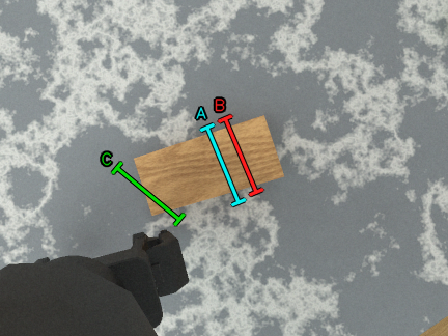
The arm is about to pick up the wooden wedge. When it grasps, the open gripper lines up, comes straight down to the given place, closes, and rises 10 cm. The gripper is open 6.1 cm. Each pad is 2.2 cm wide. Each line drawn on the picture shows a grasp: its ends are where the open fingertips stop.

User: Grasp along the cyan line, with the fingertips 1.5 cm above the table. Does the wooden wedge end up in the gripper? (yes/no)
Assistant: yes
